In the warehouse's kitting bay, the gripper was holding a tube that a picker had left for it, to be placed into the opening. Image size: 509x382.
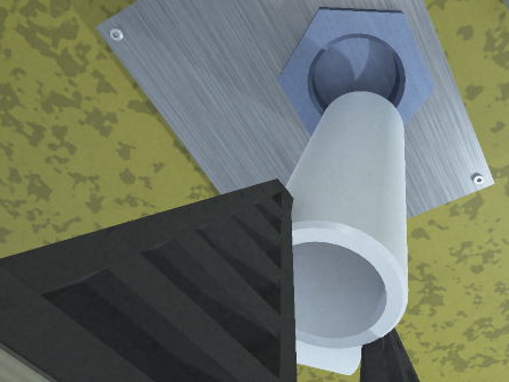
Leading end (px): (361, 132)
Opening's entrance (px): (356, 83)
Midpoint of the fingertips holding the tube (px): (330, 256)
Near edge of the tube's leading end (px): (355, 91)
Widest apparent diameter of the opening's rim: 88 px
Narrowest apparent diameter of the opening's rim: 85 px
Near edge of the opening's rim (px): (349, 39)
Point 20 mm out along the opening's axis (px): (359, 102)
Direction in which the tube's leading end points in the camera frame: [0.16, -0.42, 0.89]
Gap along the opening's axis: 2.4 mm
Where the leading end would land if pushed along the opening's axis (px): (360, 129)
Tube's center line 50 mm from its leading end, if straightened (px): (372, 207)

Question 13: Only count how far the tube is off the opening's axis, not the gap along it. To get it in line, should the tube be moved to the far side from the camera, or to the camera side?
To the camera side, 17.7 mm.

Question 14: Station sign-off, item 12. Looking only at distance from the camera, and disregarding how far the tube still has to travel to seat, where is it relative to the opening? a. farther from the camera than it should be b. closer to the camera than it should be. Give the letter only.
a

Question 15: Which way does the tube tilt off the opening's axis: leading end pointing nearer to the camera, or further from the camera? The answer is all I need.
Further

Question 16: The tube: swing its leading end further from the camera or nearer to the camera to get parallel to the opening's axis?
Nearer

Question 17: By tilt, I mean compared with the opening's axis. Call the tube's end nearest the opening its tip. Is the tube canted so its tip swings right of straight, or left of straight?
Right

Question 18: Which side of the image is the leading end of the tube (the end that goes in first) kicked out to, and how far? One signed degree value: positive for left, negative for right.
-8.0°
